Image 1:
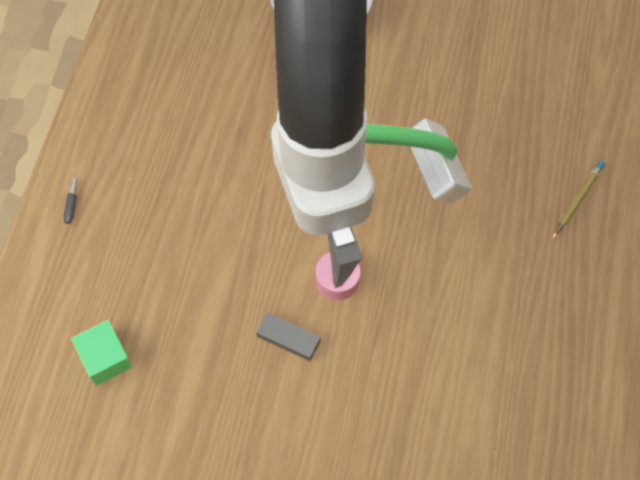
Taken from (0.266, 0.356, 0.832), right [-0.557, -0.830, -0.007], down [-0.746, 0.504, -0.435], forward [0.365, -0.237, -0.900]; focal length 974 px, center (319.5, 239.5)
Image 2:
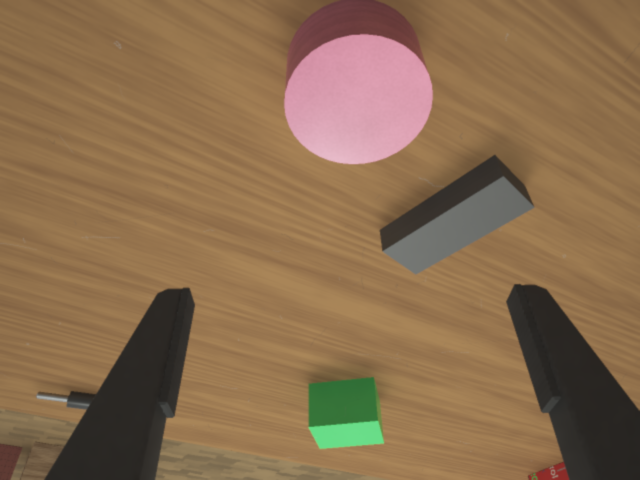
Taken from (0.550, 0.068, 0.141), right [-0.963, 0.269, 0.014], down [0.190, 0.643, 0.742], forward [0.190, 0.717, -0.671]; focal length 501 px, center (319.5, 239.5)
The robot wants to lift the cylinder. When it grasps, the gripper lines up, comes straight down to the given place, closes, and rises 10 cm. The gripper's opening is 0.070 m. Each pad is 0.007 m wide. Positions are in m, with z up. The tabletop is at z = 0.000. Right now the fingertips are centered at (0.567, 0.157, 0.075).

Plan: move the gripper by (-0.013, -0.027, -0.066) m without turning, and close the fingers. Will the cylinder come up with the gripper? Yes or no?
No

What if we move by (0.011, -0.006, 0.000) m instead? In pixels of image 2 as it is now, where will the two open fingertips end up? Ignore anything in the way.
(133, 287) and (457, 283)

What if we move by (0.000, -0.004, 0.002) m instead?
(183, 295) and (512, 292)

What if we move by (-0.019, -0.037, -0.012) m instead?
(208, 103) and (605, 100)

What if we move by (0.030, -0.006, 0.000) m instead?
(58, 303) and (371, 300)

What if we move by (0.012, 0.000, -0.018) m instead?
(161, 244) and (442, 242)

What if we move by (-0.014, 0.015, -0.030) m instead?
(281, 229) and (532, 226)

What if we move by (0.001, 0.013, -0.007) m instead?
(217, 303) and (498, 300)

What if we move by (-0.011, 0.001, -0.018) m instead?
(248, 231) and (537, 228)
